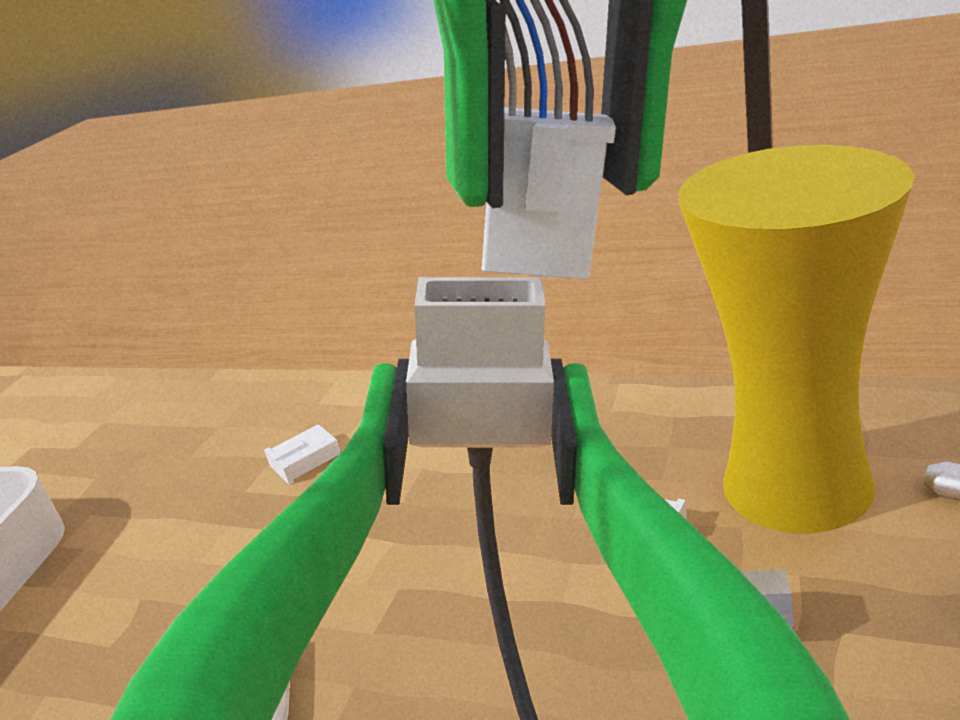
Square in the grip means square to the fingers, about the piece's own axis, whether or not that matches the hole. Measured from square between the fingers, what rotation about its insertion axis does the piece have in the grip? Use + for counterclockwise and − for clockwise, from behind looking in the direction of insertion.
-19°
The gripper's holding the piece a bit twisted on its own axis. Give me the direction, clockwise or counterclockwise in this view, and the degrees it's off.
Clockwise, 19°
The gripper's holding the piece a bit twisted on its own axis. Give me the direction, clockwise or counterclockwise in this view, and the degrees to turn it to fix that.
Counterclockwise, 19°
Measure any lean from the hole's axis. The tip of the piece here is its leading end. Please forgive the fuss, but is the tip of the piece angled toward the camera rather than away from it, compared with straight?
Yes
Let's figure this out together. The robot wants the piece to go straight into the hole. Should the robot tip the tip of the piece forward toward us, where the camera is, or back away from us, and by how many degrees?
Back away from us, 2 degrees.
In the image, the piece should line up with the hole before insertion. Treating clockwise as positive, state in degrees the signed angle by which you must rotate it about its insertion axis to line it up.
-3°
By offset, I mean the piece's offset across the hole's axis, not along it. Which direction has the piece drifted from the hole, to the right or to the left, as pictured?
It has drifted to the right.
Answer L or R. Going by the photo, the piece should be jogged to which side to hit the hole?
L
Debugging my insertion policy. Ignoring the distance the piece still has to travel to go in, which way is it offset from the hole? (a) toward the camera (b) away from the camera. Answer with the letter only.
b
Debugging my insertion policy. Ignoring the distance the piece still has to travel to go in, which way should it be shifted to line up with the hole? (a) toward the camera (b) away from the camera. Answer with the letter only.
a
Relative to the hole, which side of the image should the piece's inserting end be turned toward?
Right
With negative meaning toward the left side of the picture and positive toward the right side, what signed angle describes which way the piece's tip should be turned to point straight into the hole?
+4°
